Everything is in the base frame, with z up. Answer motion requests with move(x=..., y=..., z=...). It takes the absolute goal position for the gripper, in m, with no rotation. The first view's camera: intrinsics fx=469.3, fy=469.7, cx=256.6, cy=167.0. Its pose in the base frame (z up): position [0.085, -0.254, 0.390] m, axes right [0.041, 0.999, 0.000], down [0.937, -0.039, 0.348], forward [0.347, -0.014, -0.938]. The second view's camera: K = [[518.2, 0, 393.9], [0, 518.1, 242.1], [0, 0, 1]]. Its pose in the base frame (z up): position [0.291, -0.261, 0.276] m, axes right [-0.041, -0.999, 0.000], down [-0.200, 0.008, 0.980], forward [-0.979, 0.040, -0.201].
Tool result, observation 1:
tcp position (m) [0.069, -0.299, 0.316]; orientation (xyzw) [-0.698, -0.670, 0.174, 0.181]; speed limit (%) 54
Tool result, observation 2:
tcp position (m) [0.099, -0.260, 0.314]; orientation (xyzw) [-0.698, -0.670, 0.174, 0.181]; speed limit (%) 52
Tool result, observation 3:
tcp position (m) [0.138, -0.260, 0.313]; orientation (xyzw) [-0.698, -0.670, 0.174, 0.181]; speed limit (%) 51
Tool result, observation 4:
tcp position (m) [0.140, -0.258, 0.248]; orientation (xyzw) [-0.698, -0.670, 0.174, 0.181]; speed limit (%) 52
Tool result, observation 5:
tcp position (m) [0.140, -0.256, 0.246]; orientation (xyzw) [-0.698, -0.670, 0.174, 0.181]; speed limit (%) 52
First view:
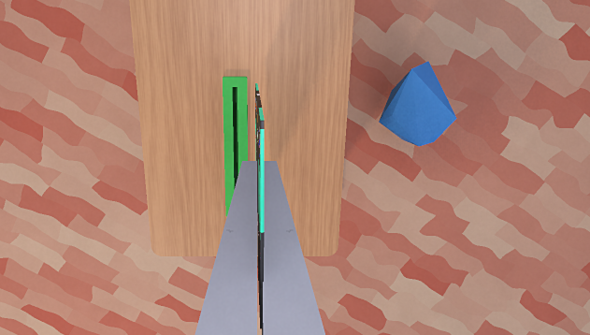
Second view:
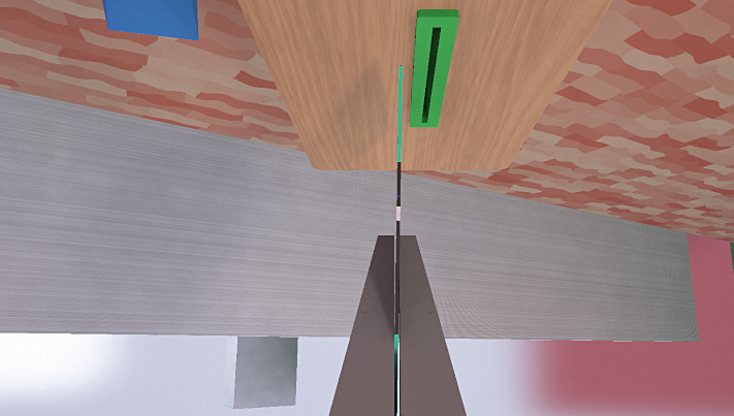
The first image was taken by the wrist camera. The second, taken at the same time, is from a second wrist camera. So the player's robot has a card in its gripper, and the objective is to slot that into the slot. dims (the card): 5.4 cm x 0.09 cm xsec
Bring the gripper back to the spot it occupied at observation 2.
move(x=0.099, y=-0.260, z=0.314)
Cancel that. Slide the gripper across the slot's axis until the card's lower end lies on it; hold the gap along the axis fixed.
move(x=0.142, y=-0.265, z=0.246)
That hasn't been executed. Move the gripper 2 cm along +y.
move(x=0.140, y=-0.236, z=0.246)
